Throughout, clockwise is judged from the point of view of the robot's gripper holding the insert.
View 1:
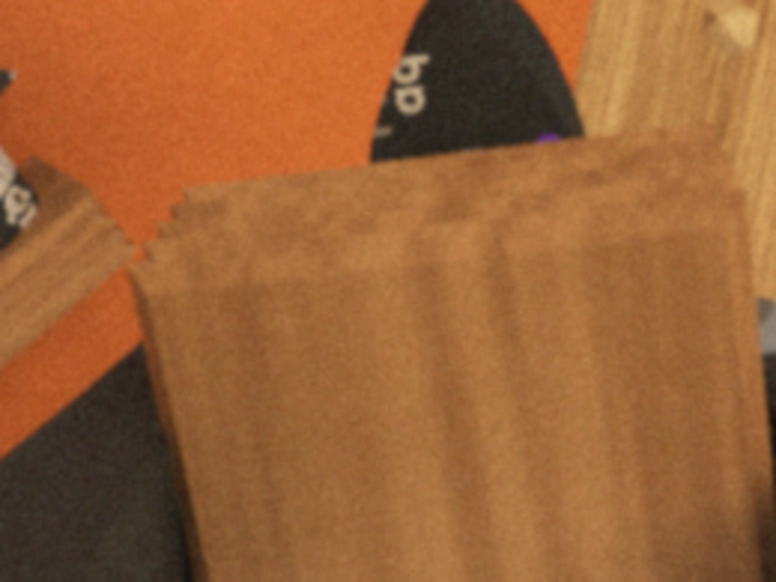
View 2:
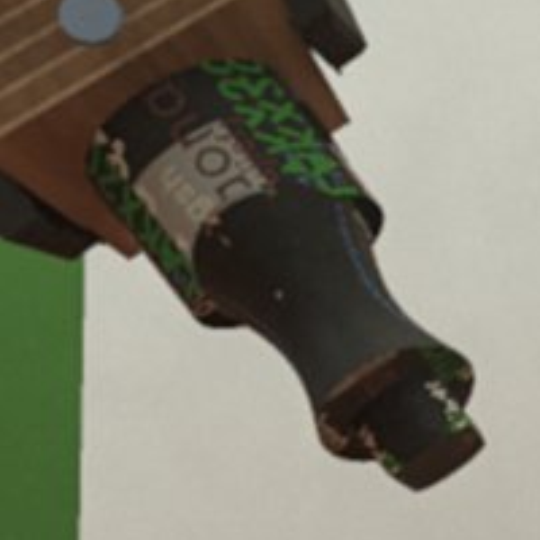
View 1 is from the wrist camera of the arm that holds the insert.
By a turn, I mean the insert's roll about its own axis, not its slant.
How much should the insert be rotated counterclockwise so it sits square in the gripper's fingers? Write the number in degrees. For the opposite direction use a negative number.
-10
